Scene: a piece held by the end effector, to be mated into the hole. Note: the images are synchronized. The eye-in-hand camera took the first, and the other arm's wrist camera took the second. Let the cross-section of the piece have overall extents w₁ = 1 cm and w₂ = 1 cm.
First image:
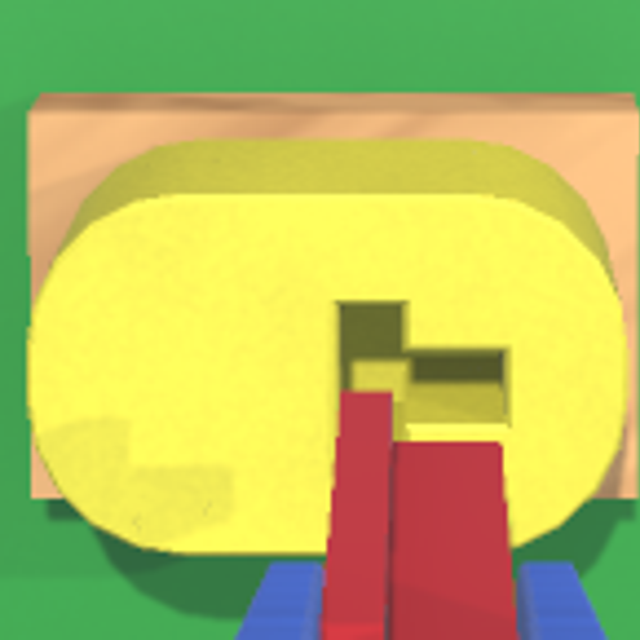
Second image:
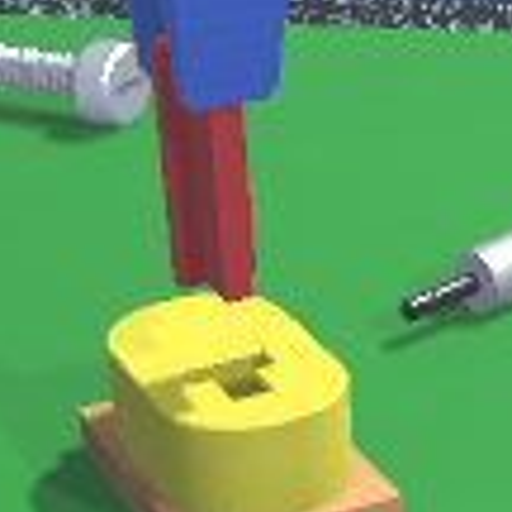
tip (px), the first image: (421, 469)
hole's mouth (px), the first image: (421, 389)
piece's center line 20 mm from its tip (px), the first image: (421, 623)
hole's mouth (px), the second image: (235, 376)
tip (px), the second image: (224, 286)
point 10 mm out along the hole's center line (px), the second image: (228, 303)
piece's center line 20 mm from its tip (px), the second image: (210, 129)
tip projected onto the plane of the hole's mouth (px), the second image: (233, 377)
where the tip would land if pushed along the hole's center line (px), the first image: (421, 393)
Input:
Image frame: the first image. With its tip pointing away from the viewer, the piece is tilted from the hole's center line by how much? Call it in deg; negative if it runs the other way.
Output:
0.0
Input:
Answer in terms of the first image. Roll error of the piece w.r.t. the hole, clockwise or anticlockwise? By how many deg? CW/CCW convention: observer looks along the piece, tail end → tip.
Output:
0.0°
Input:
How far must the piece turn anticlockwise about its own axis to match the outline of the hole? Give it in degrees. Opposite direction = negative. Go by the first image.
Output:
0.0
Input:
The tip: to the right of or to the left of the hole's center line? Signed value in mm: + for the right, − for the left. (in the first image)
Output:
0.0
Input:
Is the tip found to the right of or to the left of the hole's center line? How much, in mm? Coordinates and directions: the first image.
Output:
0.0 mm
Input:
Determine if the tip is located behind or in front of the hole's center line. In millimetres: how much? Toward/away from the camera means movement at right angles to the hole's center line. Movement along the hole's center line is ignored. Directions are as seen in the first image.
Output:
behind, 0.3 mm
